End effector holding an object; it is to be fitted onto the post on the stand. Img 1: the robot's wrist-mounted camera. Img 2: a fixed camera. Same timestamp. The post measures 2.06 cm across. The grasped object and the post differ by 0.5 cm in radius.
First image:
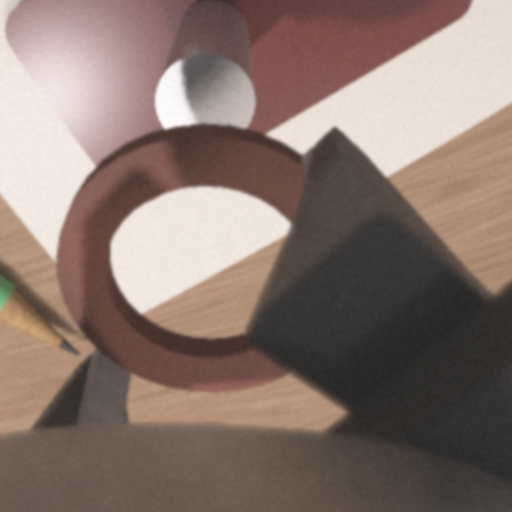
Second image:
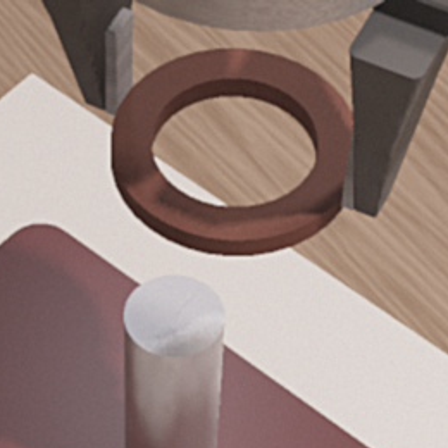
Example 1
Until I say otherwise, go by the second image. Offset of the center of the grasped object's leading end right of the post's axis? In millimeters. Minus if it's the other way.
10.0
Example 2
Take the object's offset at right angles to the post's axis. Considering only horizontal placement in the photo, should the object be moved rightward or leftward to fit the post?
It should be moved leftward.
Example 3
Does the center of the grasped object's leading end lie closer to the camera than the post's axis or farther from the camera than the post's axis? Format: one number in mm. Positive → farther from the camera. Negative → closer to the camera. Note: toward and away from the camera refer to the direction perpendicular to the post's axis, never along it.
4.9
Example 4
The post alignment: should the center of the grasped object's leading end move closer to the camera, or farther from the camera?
Closer
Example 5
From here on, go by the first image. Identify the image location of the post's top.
[205, 102]
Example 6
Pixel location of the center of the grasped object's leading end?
[208, 260]
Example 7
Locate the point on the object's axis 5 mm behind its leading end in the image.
[207, 277]
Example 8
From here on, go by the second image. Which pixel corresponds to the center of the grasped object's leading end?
[233, 159]
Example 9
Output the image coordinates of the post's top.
[174, 315]
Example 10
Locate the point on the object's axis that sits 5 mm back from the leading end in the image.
[234, 141]
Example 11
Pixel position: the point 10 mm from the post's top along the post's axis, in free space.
[175, 286]
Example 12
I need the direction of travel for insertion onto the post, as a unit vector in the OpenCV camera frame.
[0.02, 0.54, 0.84]
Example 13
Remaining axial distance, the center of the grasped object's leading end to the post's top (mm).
44.1 mm
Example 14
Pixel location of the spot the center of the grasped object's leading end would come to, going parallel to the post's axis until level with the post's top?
[224, 298]
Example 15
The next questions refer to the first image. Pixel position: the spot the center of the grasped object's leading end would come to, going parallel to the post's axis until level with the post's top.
[212, 151]
